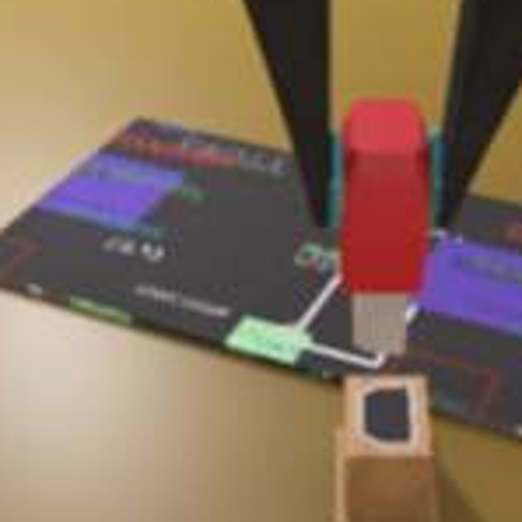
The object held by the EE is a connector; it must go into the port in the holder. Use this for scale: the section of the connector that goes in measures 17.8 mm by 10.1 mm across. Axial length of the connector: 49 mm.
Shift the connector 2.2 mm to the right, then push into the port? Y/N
No. Swing the connector's upper end 4° away from the viewer, pivoting on its tip. Then make that move, and guide it straight in.
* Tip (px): [377, 325]
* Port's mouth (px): [386, 414]
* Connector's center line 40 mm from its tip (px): [384, 165]
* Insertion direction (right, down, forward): [0.00, 0.78, 0.63]
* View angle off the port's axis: 47°
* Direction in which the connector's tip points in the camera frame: [-0.01, 0.74, 0.67]
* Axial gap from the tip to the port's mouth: 25.1 mm
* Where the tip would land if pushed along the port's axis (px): [376, 414]
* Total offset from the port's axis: 2.2 mm
